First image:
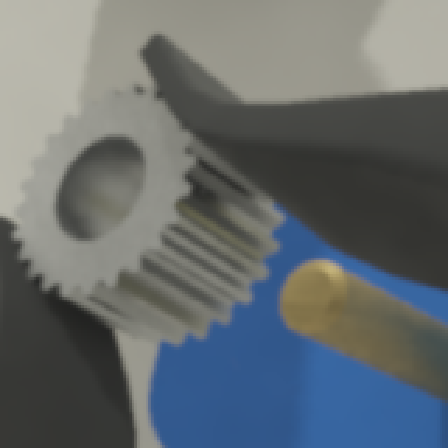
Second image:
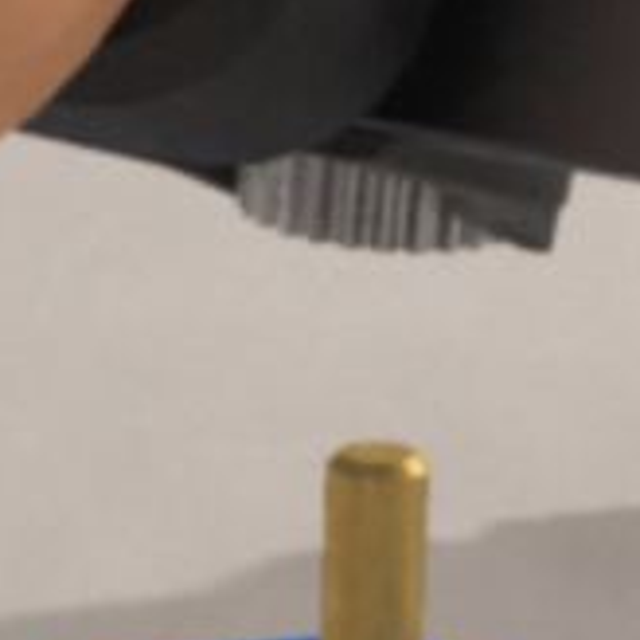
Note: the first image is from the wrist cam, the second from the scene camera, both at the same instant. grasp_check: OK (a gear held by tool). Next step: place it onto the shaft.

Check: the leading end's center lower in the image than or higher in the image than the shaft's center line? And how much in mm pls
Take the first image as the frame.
Lower, 0.8 mm

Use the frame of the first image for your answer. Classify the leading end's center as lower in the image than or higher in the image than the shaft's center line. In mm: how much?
Lower, 0.8 mm

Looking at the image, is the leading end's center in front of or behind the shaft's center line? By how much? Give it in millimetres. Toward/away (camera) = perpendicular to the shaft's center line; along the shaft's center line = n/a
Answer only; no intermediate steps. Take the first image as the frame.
Behind, 0.4 mm

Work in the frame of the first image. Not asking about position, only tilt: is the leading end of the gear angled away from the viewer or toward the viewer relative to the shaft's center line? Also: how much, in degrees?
Away, 1°

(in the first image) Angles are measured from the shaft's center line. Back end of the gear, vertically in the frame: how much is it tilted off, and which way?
4°, up

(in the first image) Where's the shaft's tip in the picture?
[307, 294]

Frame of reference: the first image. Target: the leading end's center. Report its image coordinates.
[185, 241]

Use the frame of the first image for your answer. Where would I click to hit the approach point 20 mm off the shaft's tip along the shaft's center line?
[192, 236]

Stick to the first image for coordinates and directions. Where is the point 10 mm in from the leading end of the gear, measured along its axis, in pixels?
[125, 203]

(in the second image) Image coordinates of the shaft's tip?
[377, 451]

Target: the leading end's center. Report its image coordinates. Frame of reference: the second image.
[375, 217]

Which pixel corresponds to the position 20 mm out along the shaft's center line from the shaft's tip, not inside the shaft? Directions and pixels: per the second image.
[384, 220]

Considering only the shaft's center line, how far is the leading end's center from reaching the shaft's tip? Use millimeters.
20.2 mm

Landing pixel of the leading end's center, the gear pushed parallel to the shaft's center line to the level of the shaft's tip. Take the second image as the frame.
[368, 450]

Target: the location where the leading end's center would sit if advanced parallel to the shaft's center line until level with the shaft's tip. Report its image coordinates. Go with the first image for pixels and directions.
[301, 298]

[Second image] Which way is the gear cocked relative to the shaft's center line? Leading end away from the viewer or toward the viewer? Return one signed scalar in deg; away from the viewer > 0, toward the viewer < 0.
1
